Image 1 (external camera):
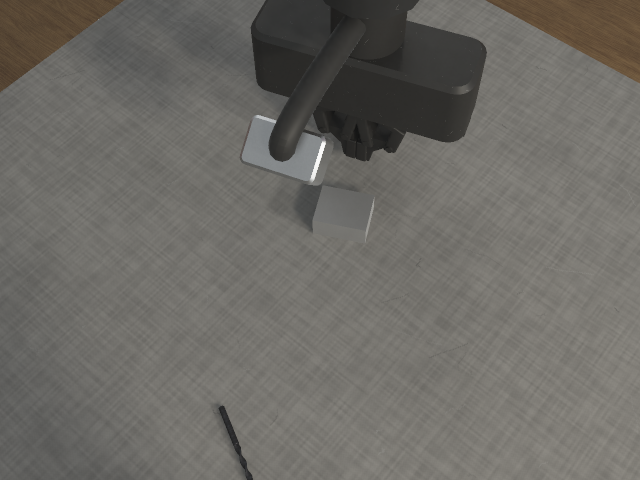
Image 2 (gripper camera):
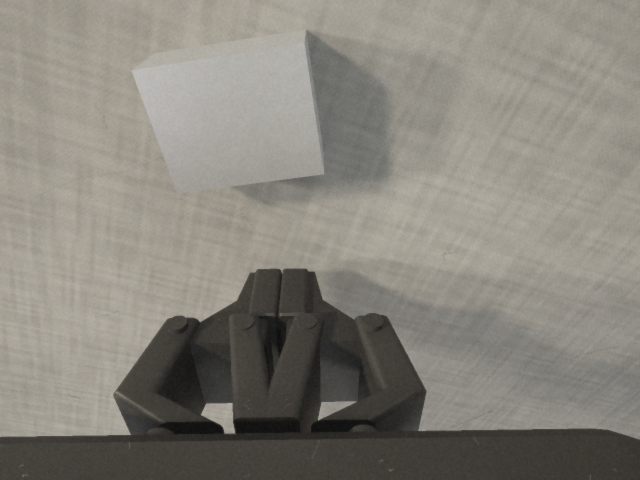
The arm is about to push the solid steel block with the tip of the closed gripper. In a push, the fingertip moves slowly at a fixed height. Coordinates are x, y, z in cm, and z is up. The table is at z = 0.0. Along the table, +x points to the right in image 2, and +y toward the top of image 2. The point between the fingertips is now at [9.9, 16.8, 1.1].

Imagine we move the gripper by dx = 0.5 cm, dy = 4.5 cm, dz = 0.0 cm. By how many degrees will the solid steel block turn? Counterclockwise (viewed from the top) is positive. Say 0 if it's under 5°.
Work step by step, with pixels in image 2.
The push goes from [284, 302] to [297, 154].
In image 2, it goes mostly up.
The center of mass is at [239, 113]. Projected to the push's height, it's at [237, 118].
The push's line passes right of the center of mass.
Pushing up, right of the center of mass, turns it counterclockwise.
Answer: 21

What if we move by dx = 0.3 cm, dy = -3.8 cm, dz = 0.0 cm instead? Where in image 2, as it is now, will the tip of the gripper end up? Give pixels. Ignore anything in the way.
[297, 385]

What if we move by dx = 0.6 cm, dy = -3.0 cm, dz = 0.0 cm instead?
[307, 371]

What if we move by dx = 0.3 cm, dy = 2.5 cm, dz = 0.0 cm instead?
[290, 229]

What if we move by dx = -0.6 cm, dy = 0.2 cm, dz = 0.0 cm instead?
[262, 298]

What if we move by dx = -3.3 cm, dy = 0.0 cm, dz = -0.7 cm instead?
[175, 287]
